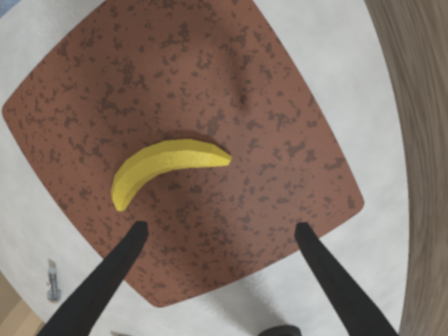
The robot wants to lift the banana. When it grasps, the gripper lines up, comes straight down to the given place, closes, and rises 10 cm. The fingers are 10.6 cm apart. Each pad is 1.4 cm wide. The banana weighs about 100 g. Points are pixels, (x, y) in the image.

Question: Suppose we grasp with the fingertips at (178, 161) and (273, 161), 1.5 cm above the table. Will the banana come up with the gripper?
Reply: No
